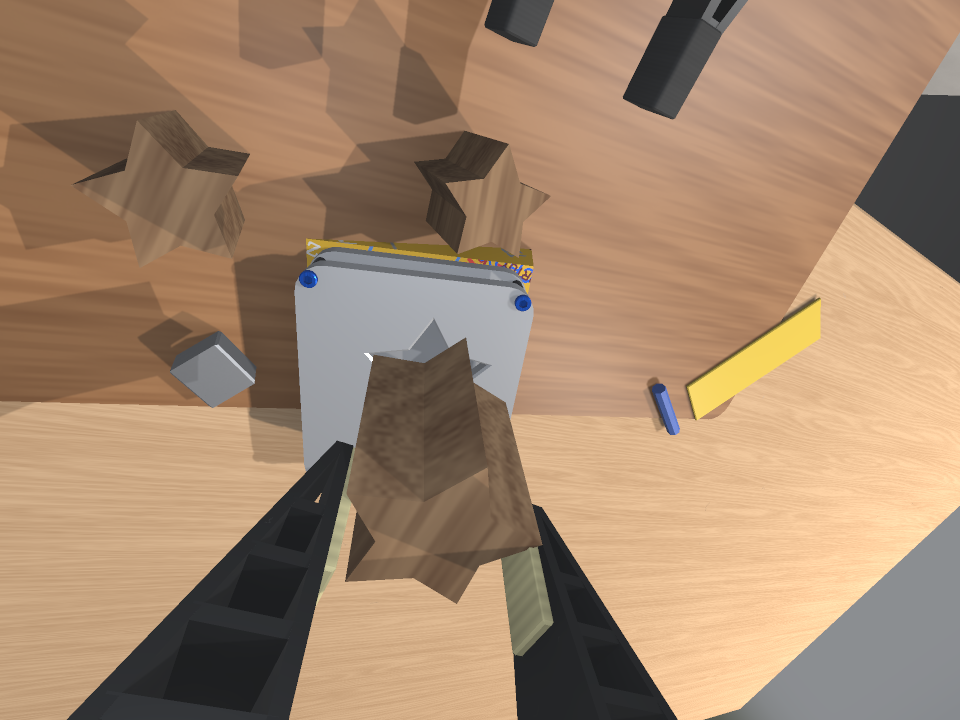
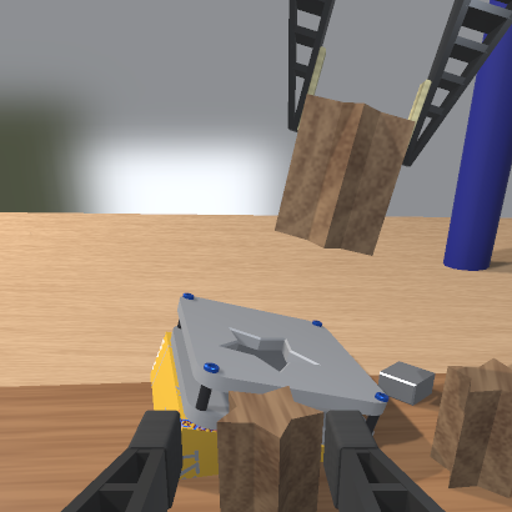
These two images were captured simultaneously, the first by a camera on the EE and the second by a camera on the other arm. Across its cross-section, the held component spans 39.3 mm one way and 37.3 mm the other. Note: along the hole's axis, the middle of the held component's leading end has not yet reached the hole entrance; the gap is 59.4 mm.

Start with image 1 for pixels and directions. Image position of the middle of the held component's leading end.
(433, 397)

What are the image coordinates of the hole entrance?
(427, 376)

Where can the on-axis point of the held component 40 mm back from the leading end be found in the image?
(436, 513)

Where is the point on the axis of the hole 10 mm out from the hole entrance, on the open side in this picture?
(426, 389)

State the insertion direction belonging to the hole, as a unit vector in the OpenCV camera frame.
[-0.06, -0.49, 0.87]

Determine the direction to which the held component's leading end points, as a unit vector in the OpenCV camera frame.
[-0.09, -0.51, 0.85]

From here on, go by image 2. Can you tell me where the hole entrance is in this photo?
(267, 348)

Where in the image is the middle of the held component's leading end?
(323, 241)

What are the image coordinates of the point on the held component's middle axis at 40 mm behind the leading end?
(354, 130)

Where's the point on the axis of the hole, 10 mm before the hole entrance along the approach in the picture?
(272, 330)

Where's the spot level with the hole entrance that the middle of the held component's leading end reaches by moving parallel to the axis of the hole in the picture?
(280, 374)

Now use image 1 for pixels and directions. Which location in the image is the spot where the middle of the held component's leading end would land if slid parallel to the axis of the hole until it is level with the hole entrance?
(436, 311)

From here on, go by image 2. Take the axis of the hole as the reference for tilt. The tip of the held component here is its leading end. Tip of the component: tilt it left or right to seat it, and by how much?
Left by 2°

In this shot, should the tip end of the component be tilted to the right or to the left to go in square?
It should be tilted to the left.

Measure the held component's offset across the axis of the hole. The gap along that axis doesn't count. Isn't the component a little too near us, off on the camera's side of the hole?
Yes

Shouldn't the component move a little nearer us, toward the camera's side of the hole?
No

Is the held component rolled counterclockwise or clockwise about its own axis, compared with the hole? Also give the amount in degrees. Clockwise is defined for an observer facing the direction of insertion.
Clockwise, 19 degrees

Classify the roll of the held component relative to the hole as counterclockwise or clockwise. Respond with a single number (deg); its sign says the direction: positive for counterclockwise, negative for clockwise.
-19

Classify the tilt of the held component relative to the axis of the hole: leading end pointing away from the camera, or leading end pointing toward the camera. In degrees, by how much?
0 degrees

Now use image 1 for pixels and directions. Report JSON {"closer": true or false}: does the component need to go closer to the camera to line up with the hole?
{"closer": false}

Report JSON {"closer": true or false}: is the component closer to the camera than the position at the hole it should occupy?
{"closer": true}
